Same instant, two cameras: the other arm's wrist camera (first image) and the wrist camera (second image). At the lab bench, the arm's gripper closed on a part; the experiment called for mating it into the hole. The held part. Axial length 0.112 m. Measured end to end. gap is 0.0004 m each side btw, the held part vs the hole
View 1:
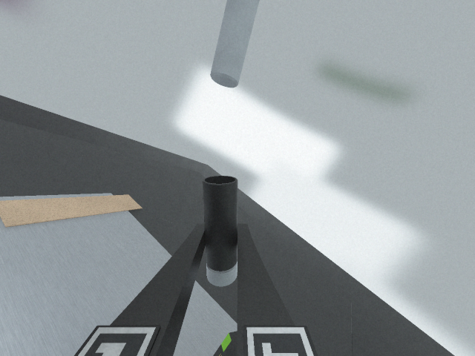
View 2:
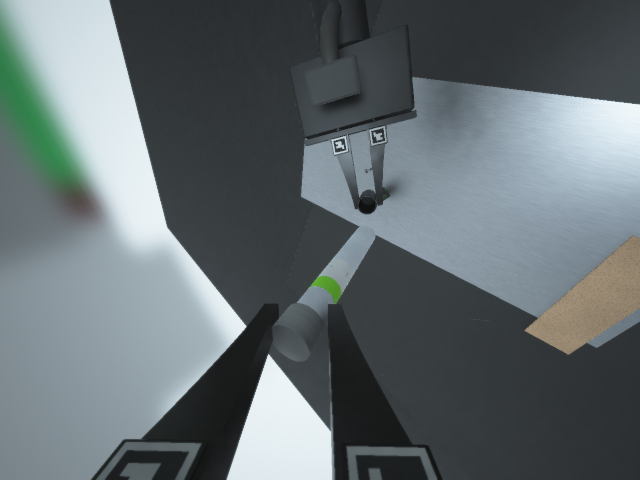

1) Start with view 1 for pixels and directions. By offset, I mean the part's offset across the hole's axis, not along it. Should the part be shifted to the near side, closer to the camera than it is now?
Yes

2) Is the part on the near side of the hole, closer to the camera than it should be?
No

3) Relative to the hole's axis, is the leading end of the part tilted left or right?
left

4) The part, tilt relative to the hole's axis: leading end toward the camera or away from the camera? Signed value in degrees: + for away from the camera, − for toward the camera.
-3.7

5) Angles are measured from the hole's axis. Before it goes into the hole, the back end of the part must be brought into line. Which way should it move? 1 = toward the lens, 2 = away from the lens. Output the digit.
1

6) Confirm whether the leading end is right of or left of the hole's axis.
right
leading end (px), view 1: (223, 81)
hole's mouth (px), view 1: (220, 179)
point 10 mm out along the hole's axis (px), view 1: (219, 161)
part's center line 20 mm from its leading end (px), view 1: (233, 42)
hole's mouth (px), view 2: (367, 205)
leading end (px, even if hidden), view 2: (365, 234)
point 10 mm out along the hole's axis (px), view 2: (366, 206)
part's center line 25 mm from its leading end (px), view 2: (355, 248)
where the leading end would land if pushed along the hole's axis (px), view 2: (367, 219)
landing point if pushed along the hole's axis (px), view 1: (225, 173)

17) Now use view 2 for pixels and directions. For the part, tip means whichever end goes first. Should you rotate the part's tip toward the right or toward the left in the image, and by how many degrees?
Toward the left, 13.5°
